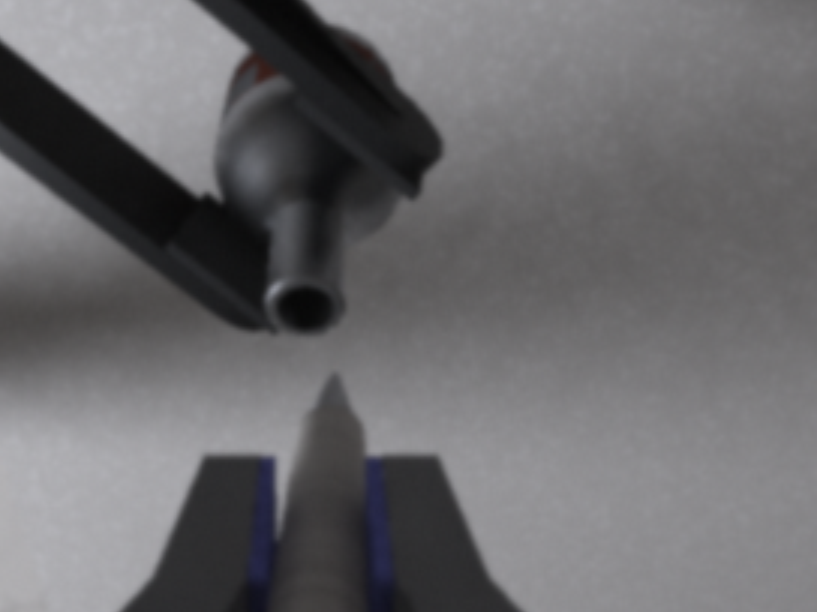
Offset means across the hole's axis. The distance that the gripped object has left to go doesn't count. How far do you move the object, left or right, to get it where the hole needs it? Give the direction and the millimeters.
4.0 mm left

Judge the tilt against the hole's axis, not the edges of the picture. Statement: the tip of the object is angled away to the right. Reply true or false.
true

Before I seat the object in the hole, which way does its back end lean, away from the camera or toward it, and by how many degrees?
Toward the camera, by 21.7 degrees.

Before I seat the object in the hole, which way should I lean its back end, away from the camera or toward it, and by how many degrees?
Away from the camera, by 21.7 degrees.

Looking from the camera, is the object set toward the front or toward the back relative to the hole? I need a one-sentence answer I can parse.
It is set toward the back.
